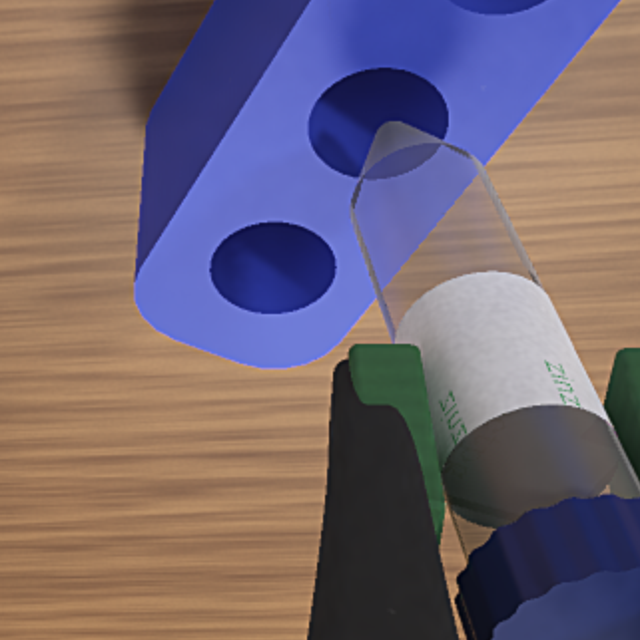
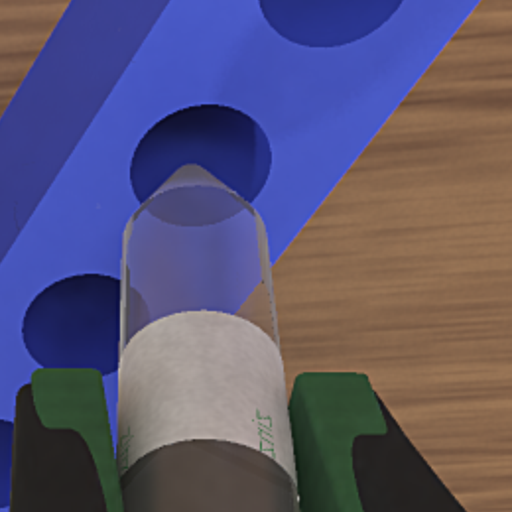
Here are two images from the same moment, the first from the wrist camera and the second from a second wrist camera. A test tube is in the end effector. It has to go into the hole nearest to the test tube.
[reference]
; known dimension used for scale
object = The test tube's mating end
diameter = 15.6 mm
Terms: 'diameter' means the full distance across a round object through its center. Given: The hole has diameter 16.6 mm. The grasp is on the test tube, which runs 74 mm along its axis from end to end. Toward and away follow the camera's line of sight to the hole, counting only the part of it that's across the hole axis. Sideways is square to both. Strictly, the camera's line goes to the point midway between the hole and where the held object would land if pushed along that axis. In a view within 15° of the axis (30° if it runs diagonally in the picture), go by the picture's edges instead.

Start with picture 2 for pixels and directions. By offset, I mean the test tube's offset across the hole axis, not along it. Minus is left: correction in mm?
1 mm

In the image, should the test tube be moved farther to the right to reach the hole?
Yes

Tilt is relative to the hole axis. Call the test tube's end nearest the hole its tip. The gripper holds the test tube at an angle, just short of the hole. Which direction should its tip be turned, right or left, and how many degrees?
Left, 9 degrees

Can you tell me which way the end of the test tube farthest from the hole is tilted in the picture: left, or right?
Left

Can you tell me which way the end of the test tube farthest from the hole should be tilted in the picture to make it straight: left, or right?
Right
